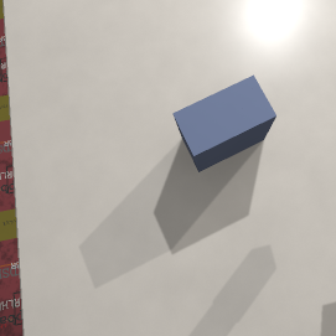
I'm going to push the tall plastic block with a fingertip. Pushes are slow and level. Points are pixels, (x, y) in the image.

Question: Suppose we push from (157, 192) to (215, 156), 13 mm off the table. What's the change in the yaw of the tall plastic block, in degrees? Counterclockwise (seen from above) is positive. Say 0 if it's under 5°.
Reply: 10
